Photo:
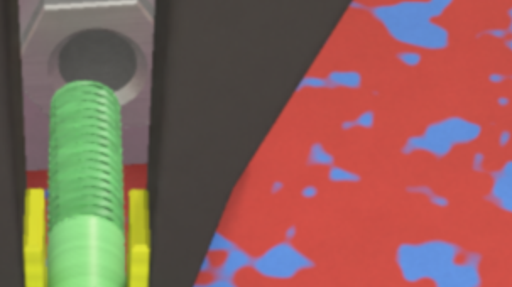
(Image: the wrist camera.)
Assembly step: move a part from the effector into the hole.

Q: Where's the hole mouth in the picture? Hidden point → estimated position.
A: (97, 70)
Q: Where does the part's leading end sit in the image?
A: (85, 106)
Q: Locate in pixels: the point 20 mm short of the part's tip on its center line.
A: (85, 211)
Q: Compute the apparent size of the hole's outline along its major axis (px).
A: 80
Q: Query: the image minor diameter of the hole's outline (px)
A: 64
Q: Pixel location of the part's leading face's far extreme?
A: (85, 132)
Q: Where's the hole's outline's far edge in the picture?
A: (97, 102)
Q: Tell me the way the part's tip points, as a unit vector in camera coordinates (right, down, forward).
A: [-0.03, -0.81, 0.59]
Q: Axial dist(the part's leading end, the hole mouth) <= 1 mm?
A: No
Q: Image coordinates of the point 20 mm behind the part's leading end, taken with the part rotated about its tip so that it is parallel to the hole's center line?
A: (84, 207)
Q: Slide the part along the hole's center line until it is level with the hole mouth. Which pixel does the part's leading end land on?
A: (85, 66)
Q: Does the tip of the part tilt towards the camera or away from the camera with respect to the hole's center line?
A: Towards
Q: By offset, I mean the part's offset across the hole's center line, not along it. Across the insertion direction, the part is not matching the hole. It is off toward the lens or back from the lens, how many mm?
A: Toward the lens, 0.7 mm.
